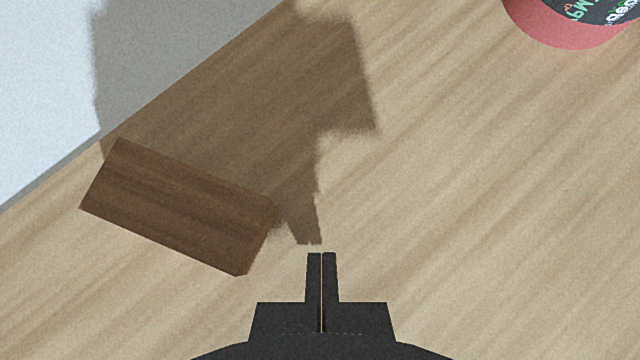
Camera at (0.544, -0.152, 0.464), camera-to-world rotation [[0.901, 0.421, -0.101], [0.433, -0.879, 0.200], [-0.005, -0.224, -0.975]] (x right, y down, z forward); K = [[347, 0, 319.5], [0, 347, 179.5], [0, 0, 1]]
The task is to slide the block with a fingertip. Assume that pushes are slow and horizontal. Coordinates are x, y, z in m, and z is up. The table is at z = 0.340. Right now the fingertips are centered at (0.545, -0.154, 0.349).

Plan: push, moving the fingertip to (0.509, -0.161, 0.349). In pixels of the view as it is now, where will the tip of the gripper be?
(215, 237)

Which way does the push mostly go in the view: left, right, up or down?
left

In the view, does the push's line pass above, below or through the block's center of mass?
Below it

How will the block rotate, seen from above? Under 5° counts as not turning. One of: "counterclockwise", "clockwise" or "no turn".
clockwise
